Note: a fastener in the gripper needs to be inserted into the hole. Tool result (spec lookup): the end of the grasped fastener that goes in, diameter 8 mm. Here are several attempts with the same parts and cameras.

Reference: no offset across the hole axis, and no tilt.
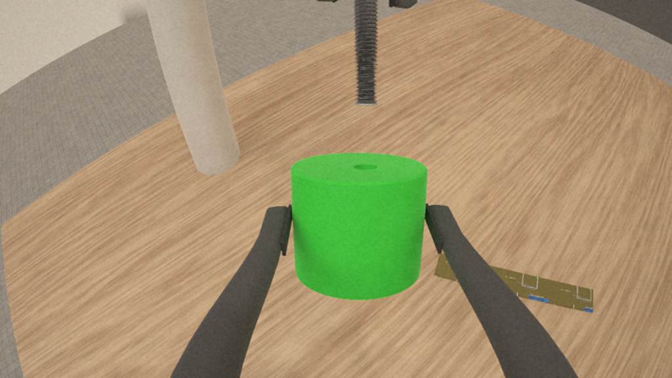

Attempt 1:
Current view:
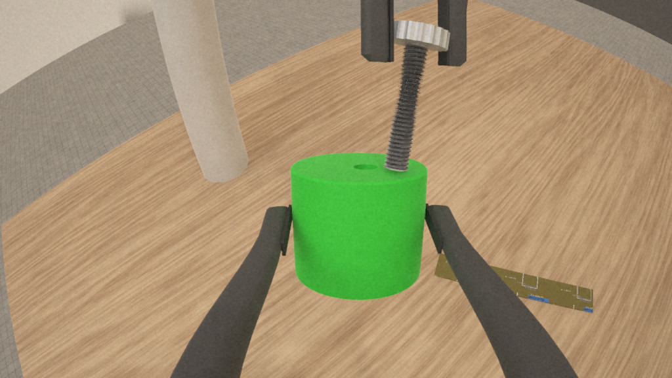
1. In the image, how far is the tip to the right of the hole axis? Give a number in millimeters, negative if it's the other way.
9.8

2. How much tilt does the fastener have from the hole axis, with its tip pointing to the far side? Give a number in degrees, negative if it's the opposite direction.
-1

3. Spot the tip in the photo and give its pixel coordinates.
(395,168)

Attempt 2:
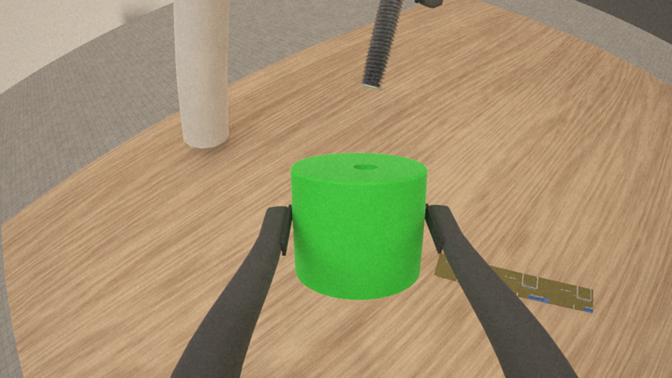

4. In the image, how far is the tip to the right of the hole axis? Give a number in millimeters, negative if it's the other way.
1.3

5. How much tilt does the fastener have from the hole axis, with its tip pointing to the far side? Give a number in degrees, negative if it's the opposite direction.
-2

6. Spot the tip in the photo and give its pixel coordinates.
(370,87)

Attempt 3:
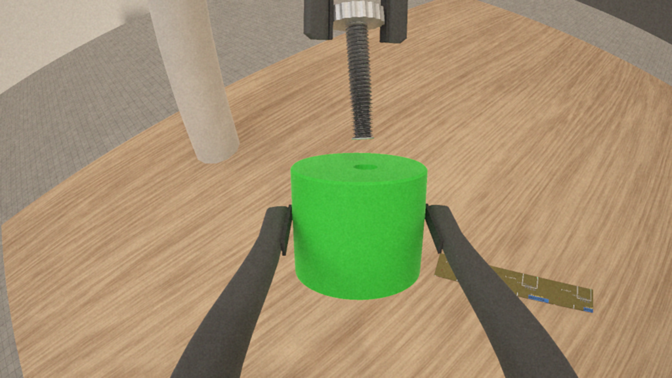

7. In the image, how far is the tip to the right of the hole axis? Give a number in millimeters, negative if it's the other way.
-0.9

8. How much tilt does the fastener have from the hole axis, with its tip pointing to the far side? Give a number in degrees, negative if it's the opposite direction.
-7

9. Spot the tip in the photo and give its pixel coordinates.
(363,139)

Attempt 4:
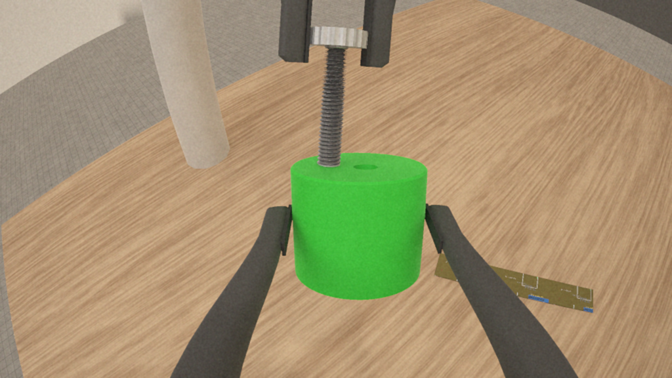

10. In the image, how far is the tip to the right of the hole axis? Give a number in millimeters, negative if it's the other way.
-12.3

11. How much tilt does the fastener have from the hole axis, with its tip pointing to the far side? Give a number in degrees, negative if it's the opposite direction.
3

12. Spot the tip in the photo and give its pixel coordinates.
(328,164)

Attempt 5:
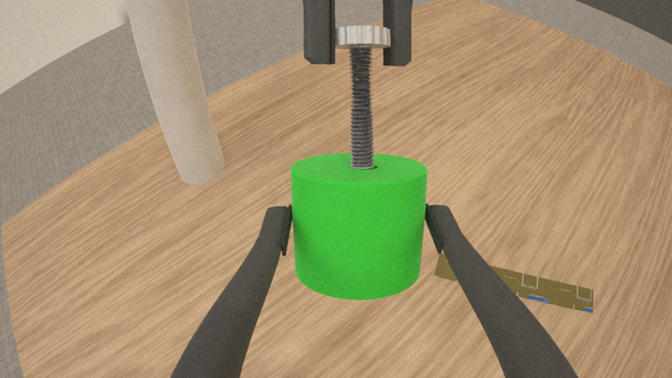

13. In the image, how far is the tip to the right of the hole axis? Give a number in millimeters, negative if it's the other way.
-1.1

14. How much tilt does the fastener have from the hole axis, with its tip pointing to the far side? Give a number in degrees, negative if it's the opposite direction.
0

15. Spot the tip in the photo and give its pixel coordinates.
(362,166)

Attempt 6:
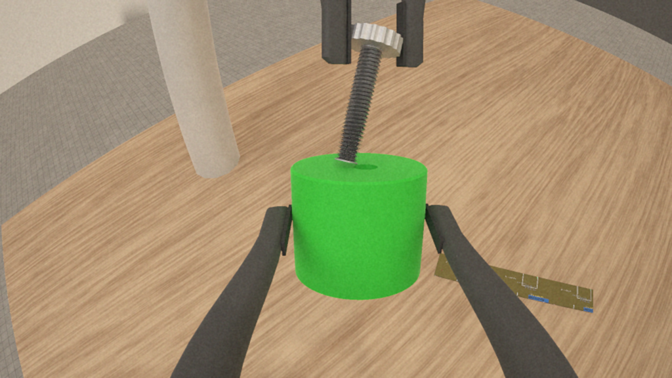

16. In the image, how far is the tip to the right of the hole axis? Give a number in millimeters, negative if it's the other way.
-6.5

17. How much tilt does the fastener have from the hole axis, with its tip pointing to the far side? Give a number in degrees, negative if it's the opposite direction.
-12

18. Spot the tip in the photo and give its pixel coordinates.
(345,162)

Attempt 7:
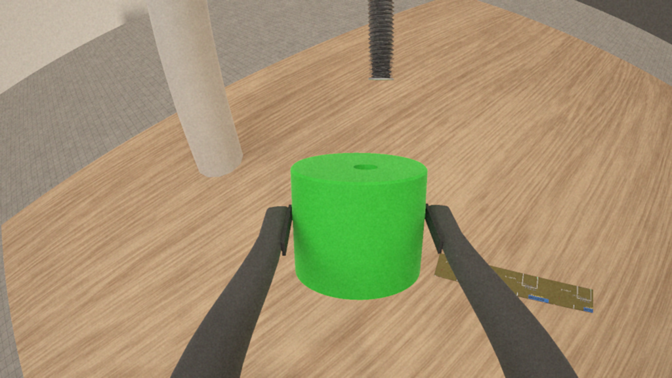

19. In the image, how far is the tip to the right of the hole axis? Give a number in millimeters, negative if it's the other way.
4.6

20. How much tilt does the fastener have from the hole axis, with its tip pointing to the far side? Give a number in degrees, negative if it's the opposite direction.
0

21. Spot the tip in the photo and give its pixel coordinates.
(381,80)
